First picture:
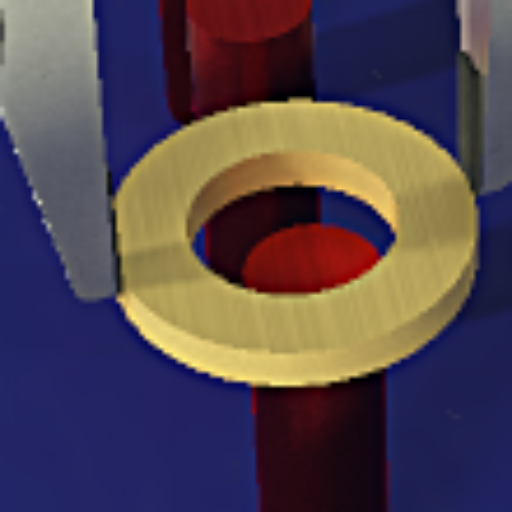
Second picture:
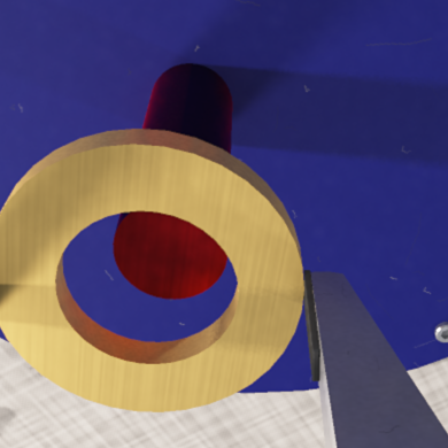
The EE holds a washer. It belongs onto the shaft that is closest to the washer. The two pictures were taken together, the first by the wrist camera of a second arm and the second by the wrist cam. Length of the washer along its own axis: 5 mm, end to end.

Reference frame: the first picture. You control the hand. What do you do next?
It's lined up and straight, so push it straight on.
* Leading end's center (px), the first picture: x=294, y=255
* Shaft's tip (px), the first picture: x=313, y=272
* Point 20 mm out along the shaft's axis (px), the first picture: x=306, y=131
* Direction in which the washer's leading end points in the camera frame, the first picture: [0.03, 0.74, 0.67]
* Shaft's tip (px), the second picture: x=170, y=251
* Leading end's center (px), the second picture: x=151, y=271
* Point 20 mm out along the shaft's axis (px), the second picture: x=158, y=341
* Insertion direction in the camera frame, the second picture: [-0.08, -0.56, 0.82]
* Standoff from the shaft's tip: 3.8 mm
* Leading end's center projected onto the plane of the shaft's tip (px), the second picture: x=154, y=256
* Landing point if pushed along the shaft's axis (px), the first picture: x=295, y=281
